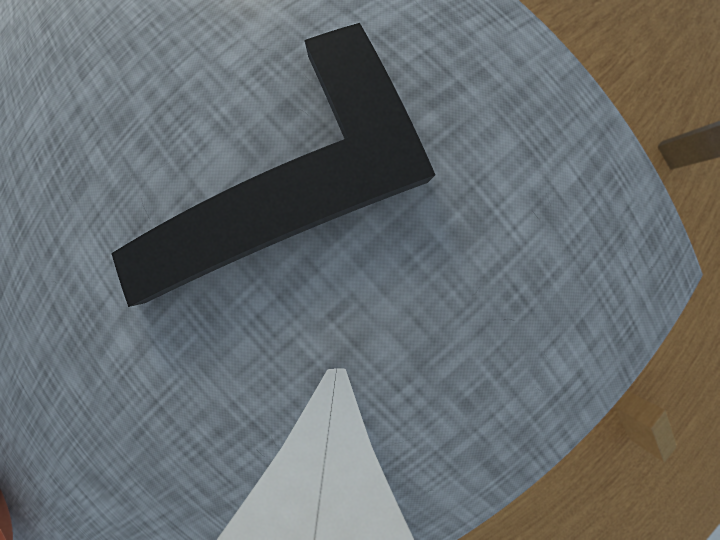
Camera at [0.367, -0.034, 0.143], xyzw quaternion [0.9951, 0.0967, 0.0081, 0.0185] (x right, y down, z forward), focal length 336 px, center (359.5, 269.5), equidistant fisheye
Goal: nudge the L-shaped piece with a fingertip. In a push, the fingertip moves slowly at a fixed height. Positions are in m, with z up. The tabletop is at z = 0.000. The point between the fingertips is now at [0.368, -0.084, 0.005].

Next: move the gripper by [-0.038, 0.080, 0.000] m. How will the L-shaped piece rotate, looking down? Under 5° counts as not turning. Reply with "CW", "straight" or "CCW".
straight
